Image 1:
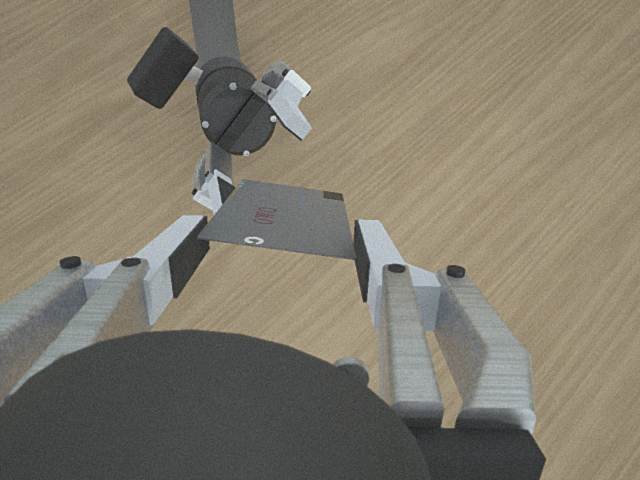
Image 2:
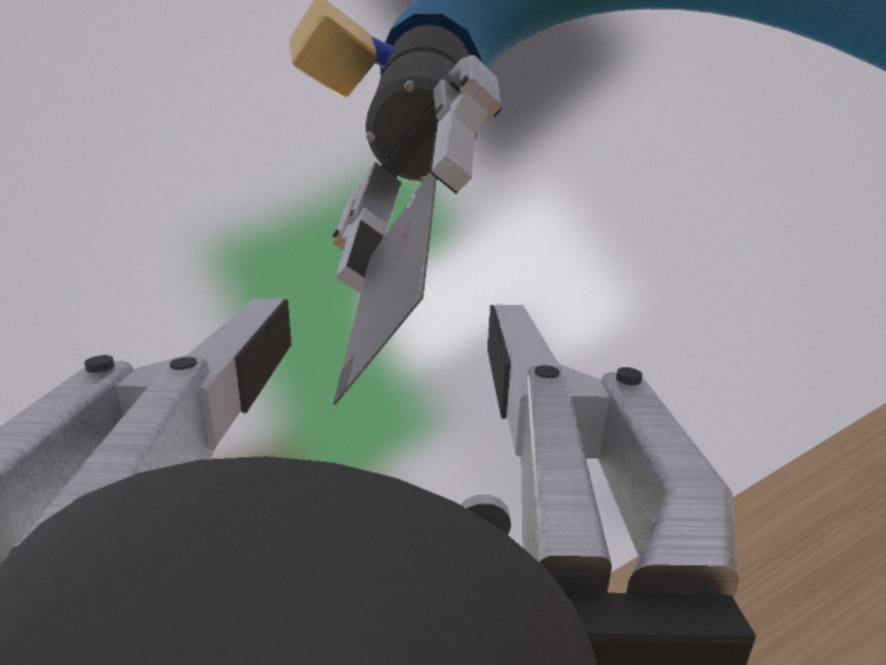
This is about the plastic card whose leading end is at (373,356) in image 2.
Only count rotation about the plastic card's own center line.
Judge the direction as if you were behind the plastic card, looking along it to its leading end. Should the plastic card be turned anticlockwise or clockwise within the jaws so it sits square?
anticlockwise

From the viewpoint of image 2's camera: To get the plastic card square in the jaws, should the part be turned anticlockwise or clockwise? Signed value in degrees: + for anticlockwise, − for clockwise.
-7
